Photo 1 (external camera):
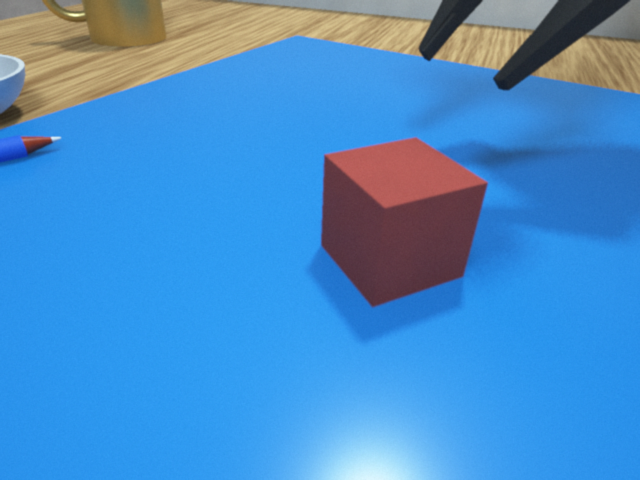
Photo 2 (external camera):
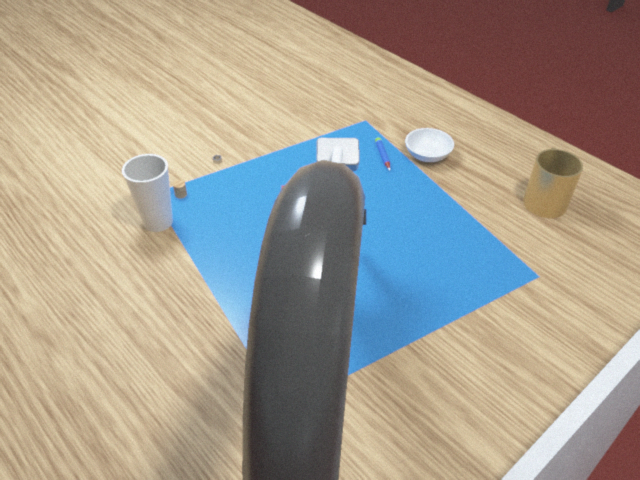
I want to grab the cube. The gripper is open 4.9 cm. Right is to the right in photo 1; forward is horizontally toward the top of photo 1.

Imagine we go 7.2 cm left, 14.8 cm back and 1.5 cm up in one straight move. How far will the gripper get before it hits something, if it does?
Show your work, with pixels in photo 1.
Path of the gripper's tip: [458, 69] to [299, 188]
Height above the table: 5.4 cm to 6.8 cm
Nothing is in the way.
Answer: All the way
